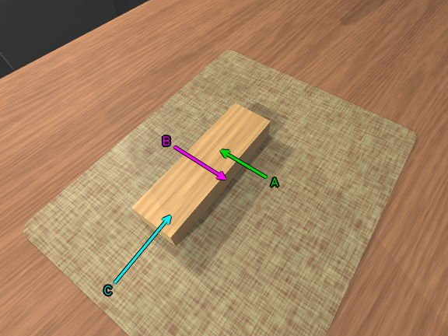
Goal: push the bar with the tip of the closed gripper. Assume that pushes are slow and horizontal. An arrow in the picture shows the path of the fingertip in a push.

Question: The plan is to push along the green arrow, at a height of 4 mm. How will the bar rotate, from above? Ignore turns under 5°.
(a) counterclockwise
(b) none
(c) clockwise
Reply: a
